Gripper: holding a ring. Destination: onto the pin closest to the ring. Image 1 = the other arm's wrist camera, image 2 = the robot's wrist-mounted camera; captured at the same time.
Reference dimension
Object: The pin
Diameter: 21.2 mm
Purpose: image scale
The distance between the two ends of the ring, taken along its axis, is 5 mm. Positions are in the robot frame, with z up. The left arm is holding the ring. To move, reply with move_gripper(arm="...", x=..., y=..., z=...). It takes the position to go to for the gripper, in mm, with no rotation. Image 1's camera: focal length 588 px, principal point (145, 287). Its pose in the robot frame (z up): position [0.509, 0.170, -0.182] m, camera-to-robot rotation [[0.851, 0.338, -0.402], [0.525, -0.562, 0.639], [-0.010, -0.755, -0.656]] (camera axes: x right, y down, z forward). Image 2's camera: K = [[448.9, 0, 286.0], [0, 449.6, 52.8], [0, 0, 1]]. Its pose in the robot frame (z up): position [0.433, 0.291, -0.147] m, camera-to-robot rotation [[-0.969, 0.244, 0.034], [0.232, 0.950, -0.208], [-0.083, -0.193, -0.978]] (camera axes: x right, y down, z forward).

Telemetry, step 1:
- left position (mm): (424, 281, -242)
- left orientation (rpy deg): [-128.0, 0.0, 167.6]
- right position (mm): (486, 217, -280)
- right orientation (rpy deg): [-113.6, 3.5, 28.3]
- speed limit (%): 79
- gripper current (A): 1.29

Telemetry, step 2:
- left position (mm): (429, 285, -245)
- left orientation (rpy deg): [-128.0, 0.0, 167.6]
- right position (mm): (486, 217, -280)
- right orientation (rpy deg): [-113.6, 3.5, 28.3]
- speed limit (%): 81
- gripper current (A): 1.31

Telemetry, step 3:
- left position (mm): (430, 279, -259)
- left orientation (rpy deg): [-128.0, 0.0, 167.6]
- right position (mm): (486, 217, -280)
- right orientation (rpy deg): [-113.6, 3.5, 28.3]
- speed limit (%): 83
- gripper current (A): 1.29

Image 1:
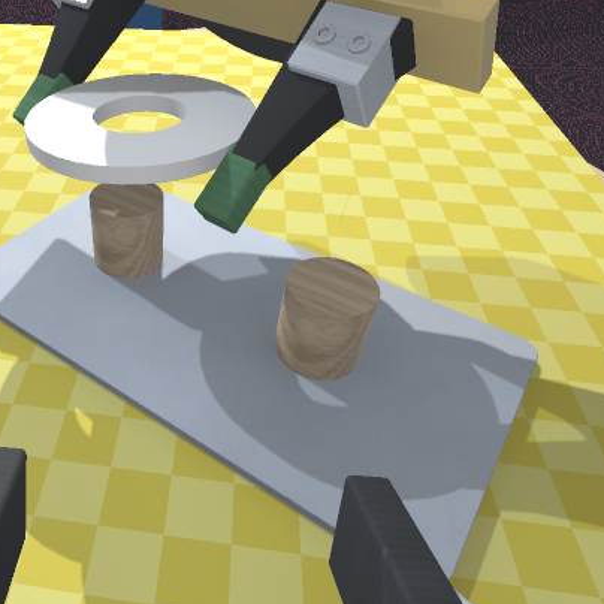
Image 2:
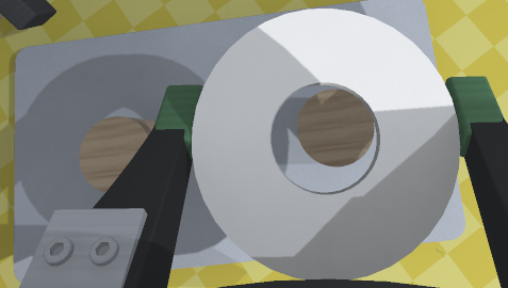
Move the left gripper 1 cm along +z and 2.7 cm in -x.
move_gripper(arm="left", x=403, y=279, z=-249)

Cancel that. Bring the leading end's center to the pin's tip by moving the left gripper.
move_gripper(arm="left", x=426, y=277, z=-279)

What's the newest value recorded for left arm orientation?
[-128.0, 0.0, 167.6]

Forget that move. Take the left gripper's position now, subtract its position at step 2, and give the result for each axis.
(1, -6, -14)
